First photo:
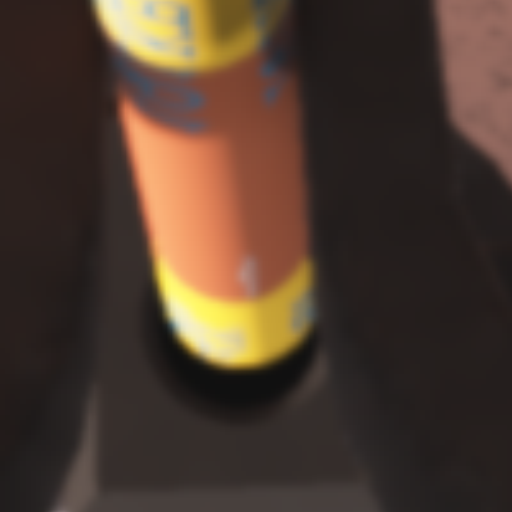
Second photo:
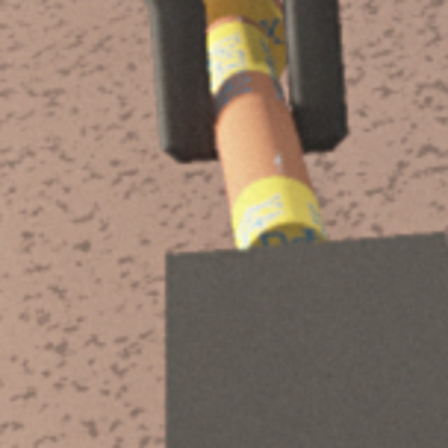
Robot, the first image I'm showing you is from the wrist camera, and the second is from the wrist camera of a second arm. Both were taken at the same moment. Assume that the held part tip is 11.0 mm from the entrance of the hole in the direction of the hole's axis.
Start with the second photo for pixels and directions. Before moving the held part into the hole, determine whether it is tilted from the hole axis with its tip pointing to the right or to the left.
Right
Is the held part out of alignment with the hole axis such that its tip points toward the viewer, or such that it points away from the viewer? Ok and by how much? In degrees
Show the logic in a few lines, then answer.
Tip at (287, 262)
50 mm back along its center line: (244, 83)
If it were straight, that would be at (261, 21)
The difference has a component of 57.3 px away from the viewer
At about 6.89 px/mm, that's 57.3 / 6.89 = 8.3 mm
Its tail end leans asin(8.3 / 50) = 10° that way, so its tip points toward the viewer
=> Toward, 10°
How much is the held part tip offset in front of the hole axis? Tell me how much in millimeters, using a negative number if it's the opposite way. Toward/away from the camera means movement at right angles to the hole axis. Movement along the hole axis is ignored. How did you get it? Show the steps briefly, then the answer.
Tip at (287, 262), hole at (294, 332)
Gap along the axis ≈ 11.0 mm
Pushed straight in, it lands at (295, 334)
Its miss has a component of 1.5 px away from the viewer
Scale that way ≈ 8.31 px/mm
Offset = 1.5 / 8.31 = 0.2 mm
=> -0.2
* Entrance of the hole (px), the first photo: (240, 318)
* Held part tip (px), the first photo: (243, 286)
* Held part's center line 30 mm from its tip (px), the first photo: (211, 88)
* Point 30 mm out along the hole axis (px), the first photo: (244, 232)
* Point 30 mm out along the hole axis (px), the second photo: (275, 155)
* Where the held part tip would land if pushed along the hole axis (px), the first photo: (242, 314)
